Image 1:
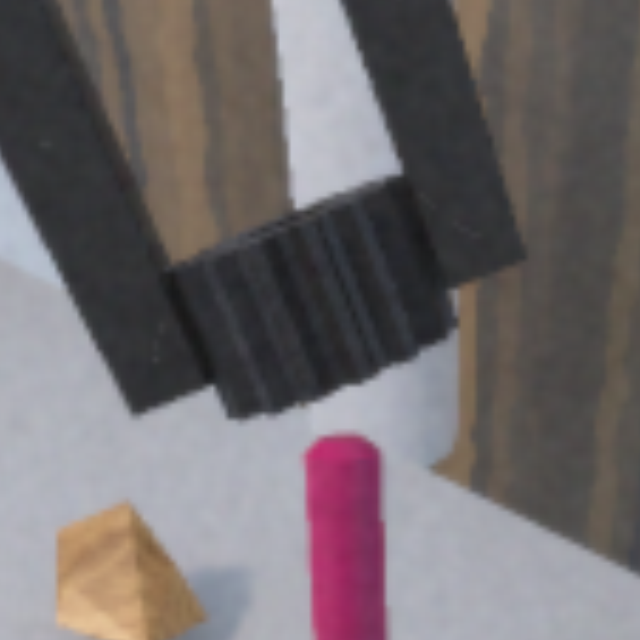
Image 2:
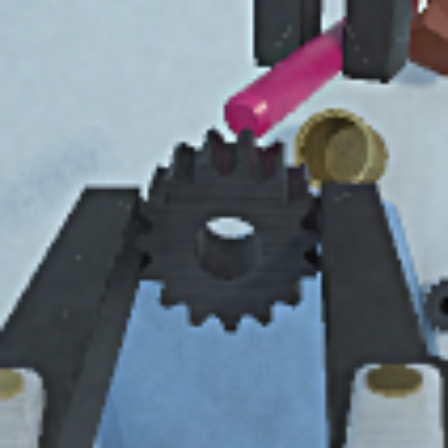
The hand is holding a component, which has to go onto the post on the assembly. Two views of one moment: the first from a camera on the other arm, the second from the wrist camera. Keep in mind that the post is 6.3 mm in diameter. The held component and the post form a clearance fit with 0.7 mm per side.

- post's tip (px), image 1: [341, 438]
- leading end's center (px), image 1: [343, 370]
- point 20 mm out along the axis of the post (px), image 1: [330, 171]
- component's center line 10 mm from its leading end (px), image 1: [297, 254]
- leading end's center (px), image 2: [232, 208]
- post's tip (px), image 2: [243, 119]
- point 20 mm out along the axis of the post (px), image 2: [173, 172]
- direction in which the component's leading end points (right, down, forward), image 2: [0.00, -0.37, 0.93]
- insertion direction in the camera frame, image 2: [0.35, -0.37, 0.86]
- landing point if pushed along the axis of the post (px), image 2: [244, 198]
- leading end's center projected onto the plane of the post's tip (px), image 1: [345, 415]

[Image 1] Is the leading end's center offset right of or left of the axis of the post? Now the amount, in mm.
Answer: 0 mm

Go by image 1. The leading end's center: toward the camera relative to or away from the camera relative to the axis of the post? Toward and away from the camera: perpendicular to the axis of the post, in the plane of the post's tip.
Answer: away

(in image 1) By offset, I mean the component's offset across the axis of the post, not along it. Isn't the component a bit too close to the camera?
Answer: No

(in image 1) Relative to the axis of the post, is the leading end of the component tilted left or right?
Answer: right

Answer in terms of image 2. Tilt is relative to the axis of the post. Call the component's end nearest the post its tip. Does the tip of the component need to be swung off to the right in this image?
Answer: Yes.

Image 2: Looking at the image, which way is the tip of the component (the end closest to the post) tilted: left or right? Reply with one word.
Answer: left
